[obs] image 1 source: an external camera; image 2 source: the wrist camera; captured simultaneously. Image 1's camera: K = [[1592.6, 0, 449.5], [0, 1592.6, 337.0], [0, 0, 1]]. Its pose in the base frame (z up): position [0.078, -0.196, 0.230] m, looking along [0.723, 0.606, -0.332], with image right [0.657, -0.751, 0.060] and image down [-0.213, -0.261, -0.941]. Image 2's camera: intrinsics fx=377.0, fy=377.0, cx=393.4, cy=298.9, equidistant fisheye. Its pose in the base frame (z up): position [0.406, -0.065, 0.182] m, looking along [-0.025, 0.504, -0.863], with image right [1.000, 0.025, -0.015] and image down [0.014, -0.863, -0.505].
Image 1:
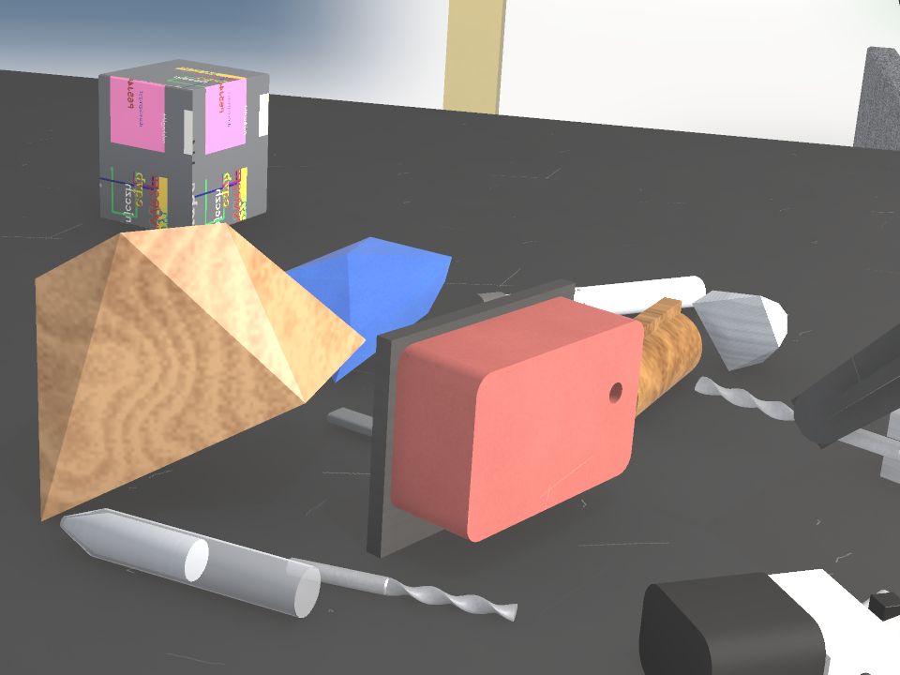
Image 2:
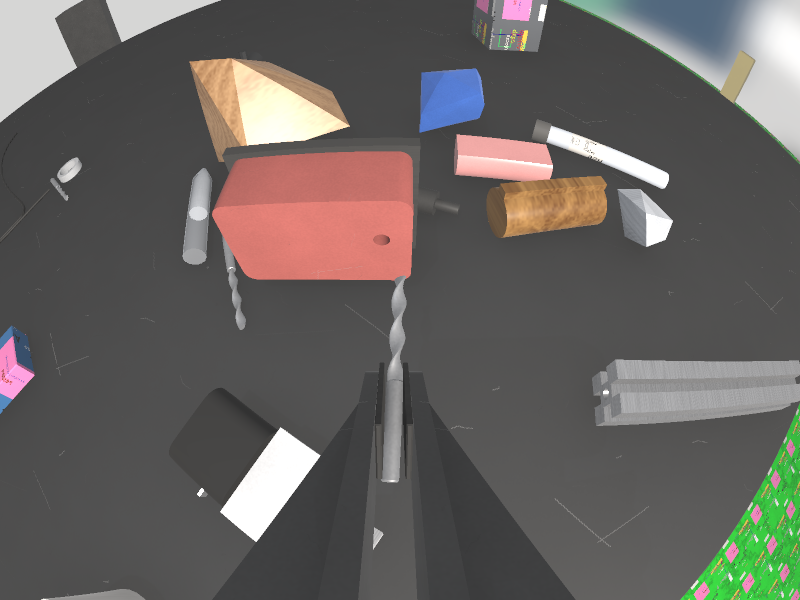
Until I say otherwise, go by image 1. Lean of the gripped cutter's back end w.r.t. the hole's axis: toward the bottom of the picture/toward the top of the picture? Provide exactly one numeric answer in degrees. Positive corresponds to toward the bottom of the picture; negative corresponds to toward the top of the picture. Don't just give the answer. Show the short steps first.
Leading end at [698, 383]
50 mm back along its center line: [879, 444]
If it were straight, that would be at [881, 443]
The difference has a component of 1.6 px toward the bottom of the picture
At about 4.32 px/mm, that's 1.6 / 4.32 = 0.4 mm
Its back end leans asin(0.4 / 50) = 0° that way
Final answer: 0
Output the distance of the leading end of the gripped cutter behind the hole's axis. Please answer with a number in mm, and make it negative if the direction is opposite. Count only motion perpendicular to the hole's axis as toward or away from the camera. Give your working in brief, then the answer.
Image 1: leading end at [698, 383], hole at [615, 393]
Image 2: leading end at [400, 278], hole at [381, 240]
Let g be the gap along the axis, d the offset away from image 1's camera, and s the offset downward in image 1
s ≈ -9.1 mm
In image 1 it looks 18.8 mm out along the axis: 0.86 g + 0.52 d + 0.01 s = 18.8
In image 2 it looks 6.0 mm across the axis (right is positive): 0.94 d - 0.33 s = 6.0
Solving: g = 20.0 mm, d = 3.2 mm
Final answer: 3.2
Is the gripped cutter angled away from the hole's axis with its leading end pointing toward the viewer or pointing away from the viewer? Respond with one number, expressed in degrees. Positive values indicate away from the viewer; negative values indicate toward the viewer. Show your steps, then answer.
If it were straight, the gripped cutter would be seen about 62° from end-on
It's seen about 60° from end-on
Its back end leans 62 - 60 = 2° toward the viewer, so its leading end points away from the viewer
Final answer: 2
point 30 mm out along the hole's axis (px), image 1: [715, 427]
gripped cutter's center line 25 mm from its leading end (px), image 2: [396, 359]
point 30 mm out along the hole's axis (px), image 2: [377, 319]
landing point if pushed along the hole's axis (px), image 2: [401, 226]
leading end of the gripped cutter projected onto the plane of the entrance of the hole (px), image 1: [633, 361]
